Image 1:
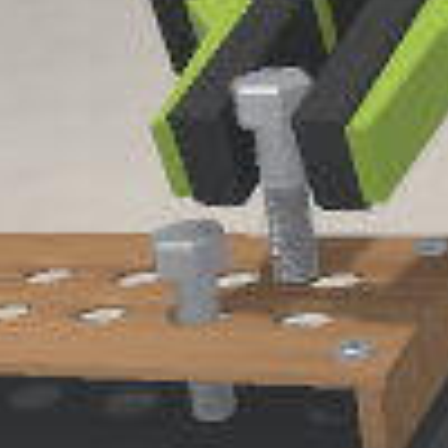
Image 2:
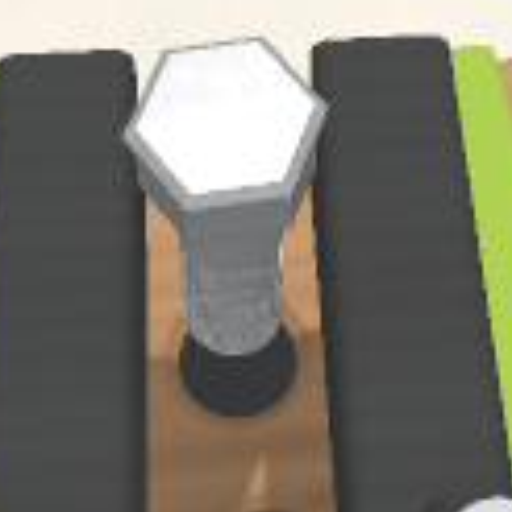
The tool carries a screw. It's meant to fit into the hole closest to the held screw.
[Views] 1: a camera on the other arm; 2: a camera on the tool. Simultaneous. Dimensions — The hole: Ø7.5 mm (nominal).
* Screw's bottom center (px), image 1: [296, 274]
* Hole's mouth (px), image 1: [303, 313]
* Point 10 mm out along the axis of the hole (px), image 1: [293, 241]
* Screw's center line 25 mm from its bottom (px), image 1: [271, 86]
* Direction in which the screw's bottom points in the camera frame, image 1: [0.13, 0.92, 0.36]
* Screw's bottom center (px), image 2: [233, 310]
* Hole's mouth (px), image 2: [237, 355]
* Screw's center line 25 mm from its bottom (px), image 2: [225, 125]
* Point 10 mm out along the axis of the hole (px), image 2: [234, 292]
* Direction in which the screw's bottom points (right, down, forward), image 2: [0.00, 0.60, 0.80]
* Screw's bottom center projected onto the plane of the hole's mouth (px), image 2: [235, 345]
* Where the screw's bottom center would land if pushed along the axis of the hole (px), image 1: [302, 315]
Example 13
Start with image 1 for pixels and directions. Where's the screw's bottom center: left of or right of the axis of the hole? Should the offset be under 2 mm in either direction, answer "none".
none
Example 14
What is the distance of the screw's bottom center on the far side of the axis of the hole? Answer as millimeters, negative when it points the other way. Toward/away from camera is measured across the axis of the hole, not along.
-0.6
